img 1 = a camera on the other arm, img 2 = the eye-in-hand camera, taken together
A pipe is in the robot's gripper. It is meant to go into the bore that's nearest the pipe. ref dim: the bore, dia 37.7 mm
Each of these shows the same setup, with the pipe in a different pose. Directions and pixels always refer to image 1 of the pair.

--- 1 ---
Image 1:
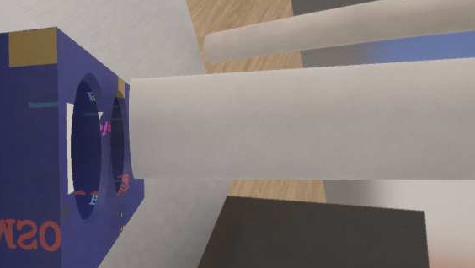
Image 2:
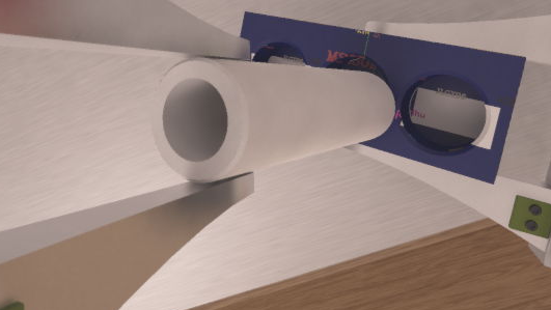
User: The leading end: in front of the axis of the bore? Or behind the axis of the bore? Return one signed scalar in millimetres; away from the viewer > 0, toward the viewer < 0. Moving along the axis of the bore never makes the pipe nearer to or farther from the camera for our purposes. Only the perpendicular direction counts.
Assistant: -8.5

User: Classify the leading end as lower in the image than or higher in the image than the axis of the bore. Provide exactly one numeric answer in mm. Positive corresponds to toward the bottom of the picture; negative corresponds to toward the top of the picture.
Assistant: -5.7

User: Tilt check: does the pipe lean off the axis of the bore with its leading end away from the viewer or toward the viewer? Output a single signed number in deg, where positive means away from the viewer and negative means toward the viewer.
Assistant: -2.9
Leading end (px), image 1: [133, 128]
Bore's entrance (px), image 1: [121, 144]

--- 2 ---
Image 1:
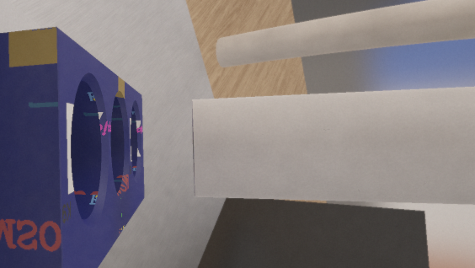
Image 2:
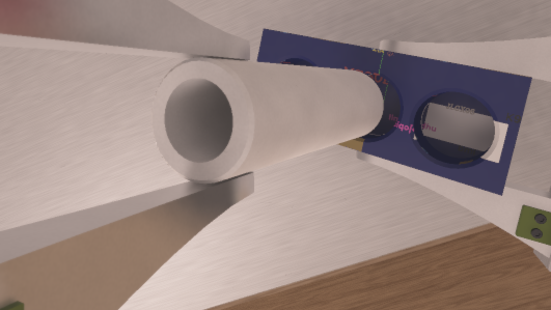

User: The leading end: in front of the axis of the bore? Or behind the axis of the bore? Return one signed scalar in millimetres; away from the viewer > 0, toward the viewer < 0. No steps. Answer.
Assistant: +1.7

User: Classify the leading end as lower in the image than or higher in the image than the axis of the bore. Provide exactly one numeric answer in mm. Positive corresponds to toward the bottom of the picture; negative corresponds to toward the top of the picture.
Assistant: +1.7

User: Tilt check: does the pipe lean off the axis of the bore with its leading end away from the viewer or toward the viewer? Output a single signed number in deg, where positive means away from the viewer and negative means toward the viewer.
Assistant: 0.0
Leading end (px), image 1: [193, 147]
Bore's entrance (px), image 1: [121, 144]

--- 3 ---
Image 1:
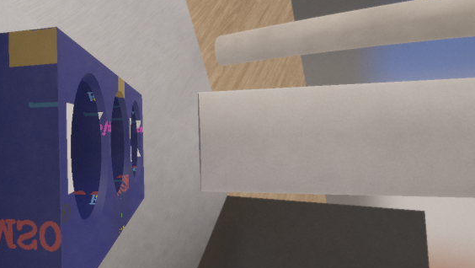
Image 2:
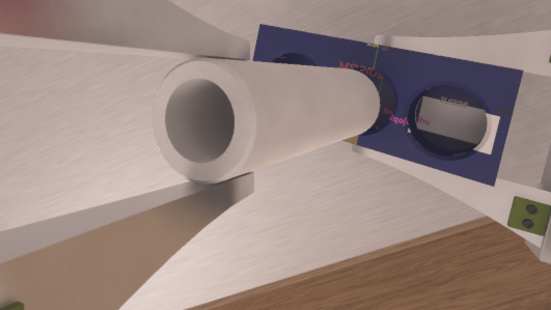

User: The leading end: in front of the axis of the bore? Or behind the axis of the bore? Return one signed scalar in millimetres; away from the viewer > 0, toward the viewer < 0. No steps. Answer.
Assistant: -0.3

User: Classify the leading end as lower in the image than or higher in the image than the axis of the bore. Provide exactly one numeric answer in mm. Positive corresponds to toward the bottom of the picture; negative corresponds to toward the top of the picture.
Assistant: -0.6

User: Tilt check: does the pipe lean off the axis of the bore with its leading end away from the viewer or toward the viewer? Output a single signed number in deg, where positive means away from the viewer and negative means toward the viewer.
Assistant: +0.5
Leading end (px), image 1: [199, 141]
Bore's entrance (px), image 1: [121, 144]

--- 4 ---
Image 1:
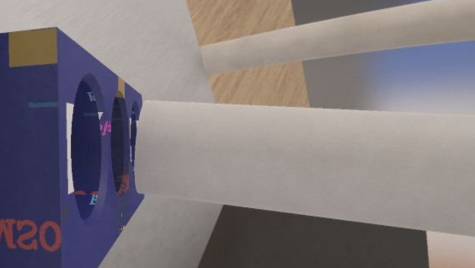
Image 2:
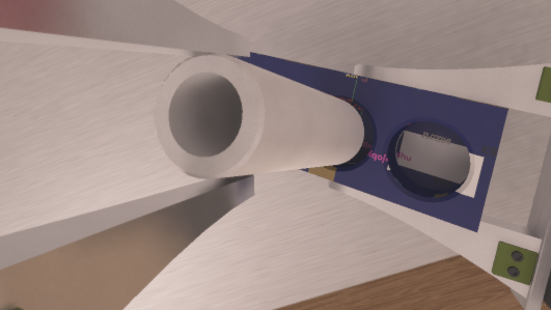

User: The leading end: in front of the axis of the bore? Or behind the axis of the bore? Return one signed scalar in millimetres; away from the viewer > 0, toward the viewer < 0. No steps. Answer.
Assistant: +2.2

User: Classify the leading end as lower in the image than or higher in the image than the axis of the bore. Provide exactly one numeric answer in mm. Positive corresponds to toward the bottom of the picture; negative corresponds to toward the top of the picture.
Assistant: +1.0

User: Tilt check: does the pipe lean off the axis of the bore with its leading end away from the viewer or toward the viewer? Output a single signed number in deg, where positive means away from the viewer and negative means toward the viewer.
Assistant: +2.2
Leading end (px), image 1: [143, 146]
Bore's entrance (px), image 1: [121, 144]
